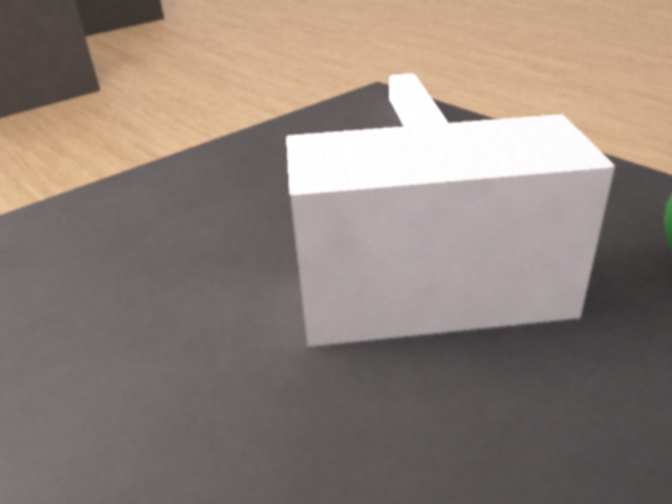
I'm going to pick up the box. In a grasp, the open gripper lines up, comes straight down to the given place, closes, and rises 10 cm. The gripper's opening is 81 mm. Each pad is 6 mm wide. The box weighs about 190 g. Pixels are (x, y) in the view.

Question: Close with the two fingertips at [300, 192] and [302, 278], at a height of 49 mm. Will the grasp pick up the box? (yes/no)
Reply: yes
